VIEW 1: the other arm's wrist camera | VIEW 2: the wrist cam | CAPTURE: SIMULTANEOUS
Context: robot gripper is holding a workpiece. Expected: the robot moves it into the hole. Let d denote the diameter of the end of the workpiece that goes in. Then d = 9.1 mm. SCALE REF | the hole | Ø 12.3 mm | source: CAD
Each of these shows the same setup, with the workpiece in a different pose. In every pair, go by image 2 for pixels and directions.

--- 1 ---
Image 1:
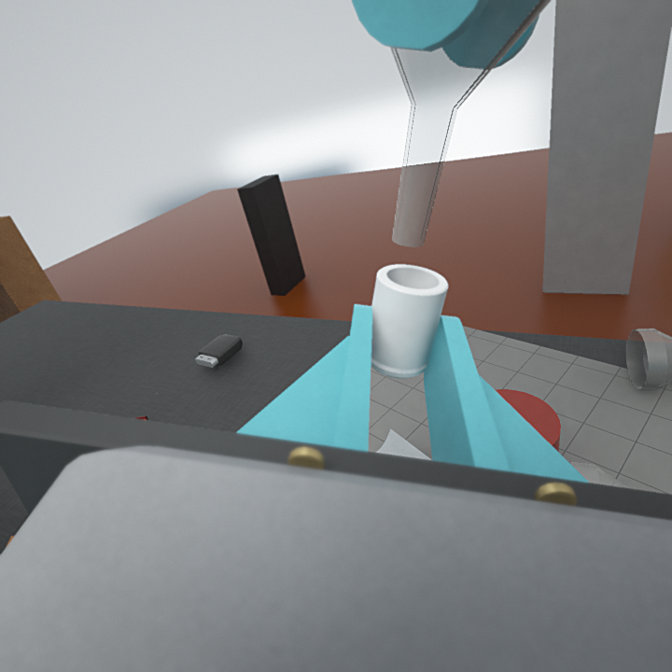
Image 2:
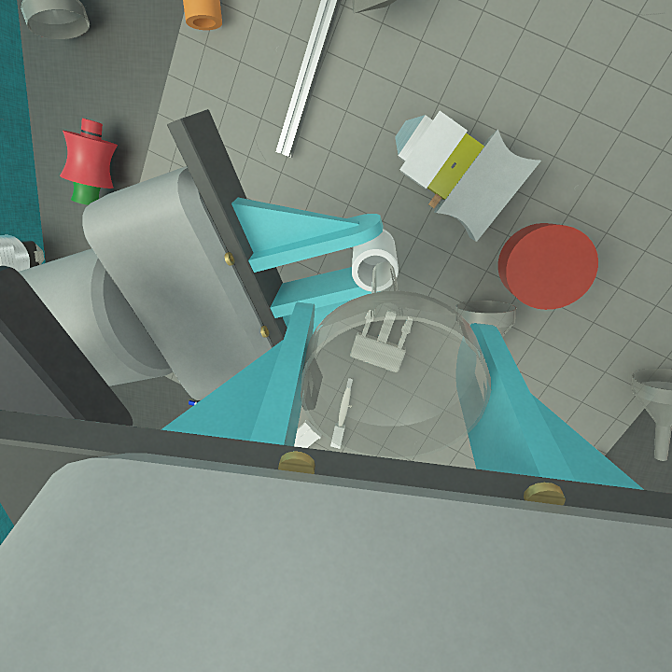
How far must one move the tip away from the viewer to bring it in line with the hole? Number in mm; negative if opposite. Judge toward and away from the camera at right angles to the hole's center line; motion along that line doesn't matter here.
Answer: 3.0
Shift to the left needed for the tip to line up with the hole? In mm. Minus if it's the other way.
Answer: 2.9
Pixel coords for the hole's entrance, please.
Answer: (375, 271)
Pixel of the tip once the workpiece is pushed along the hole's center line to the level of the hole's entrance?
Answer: (382, 263)
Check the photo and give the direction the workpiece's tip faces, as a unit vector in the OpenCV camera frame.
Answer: [0.08, -0.55, 0.83]
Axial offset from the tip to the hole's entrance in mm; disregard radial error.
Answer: 7.3 mm

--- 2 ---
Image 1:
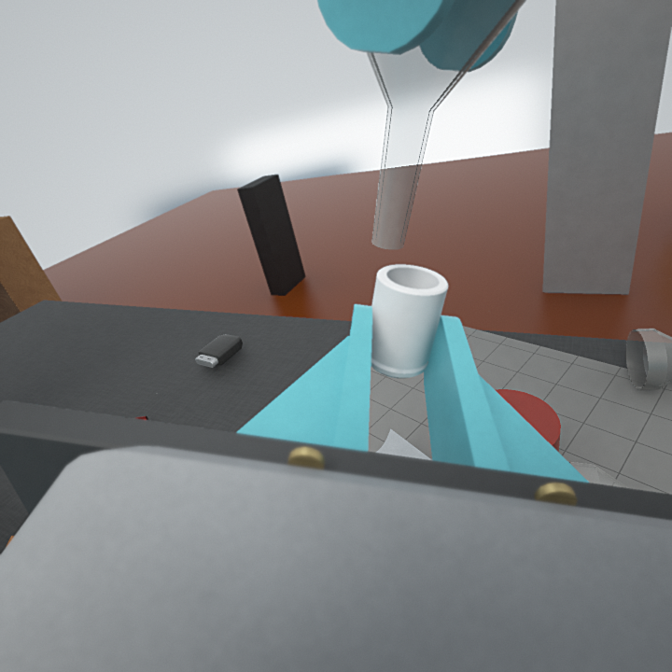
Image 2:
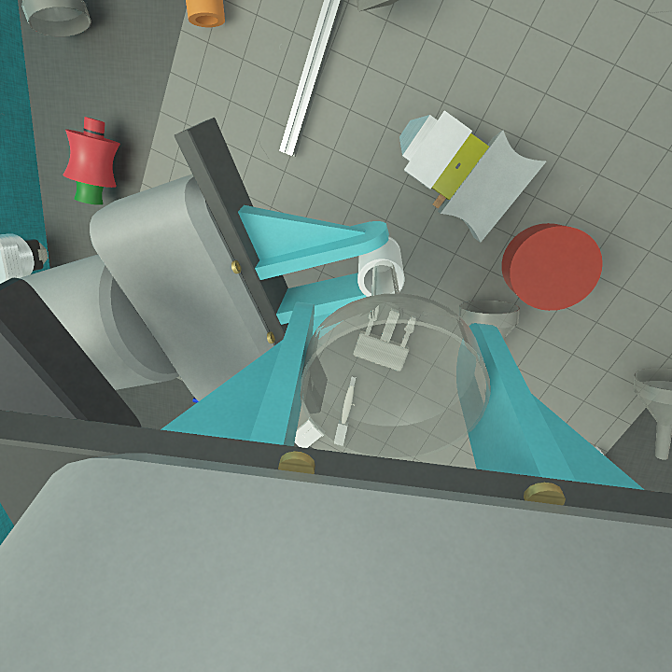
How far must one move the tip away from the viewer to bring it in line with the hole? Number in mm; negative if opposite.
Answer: 7.2
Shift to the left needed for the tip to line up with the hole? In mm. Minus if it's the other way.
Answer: 1.2
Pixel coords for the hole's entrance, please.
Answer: (381, 280)
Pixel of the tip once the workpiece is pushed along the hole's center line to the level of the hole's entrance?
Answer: (383, 262)
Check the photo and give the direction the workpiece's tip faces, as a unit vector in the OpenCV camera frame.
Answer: [0.08, -0.56, 0.82]
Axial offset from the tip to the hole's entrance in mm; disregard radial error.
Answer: 6.4 mm
